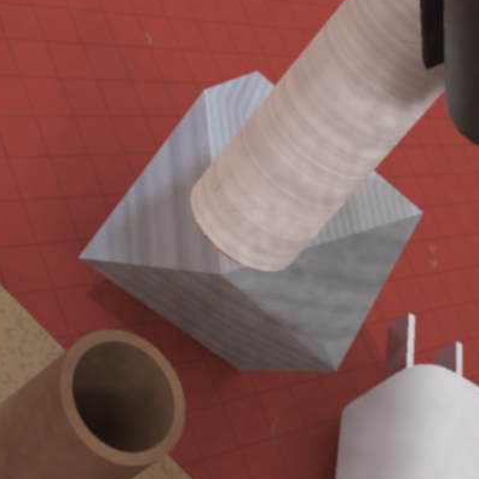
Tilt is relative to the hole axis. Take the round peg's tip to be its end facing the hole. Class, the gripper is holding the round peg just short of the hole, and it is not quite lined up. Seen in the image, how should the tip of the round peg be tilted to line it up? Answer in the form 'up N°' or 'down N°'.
up 10°
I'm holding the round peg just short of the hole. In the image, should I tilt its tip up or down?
Up
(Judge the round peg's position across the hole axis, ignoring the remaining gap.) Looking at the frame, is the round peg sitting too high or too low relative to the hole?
Too high
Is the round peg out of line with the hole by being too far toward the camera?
No
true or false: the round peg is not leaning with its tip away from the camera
true
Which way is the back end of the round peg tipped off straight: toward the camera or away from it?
The back end is tipped away from the camera.
